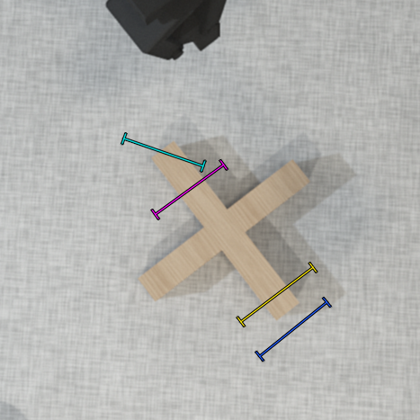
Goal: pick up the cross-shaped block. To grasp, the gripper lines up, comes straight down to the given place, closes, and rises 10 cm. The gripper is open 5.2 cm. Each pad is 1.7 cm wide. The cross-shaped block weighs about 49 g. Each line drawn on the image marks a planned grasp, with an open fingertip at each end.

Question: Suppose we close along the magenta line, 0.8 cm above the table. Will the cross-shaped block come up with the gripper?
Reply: Yes.
